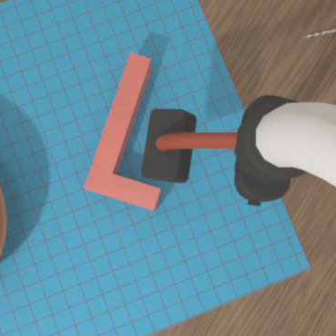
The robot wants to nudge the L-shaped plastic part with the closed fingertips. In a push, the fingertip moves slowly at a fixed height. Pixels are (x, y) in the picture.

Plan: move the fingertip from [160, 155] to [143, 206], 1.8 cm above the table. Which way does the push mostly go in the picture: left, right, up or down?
down

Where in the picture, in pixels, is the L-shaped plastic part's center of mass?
[123, 142]

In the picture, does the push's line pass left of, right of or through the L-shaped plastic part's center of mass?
Right of it

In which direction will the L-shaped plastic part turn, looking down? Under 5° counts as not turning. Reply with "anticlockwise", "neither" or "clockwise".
clockwise
